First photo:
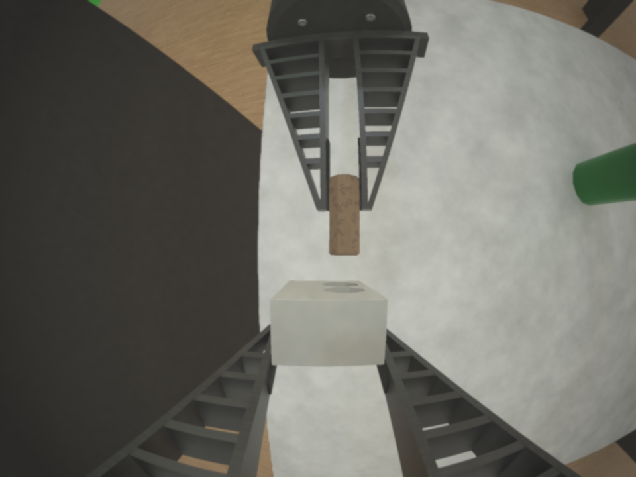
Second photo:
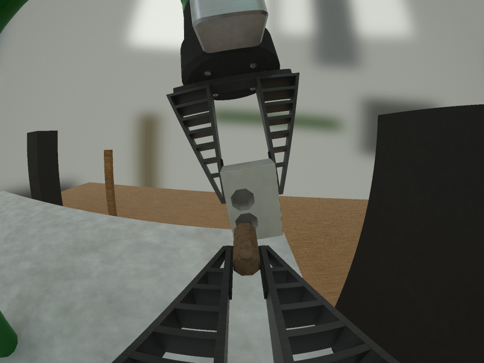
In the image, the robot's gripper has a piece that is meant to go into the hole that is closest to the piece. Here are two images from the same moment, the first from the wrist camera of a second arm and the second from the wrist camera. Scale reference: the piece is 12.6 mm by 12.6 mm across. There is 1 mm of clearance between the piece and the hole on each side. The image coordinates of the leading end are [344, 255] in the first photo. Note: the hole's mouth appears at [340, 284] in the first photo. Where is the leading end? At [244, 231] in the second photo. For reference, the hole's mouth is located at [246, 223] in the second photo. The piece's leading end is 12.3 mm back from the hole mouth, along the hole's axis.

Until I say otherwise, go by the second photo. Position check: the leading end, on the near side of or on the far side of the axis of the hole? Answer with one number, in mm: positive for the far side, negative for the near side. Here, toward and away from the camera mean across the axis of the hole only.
-0.8
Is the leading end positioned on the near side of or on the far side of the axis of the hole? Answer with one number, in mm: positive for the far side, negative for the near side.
-0.8
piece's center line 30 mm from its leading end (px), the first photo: [344, 185]
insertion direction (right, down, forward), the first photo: [-0.01, 1.00, -0.05]
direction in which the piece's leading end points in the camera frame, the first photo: [-0.01, 1.00, -0.05]
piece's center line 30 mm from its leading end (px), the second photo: [246, 262]
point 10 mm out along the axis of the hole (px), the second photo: [247, 230]
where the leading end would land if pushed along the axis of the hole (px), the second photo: [244, 222]
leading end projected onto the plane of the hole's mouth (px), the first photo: [344, 284]
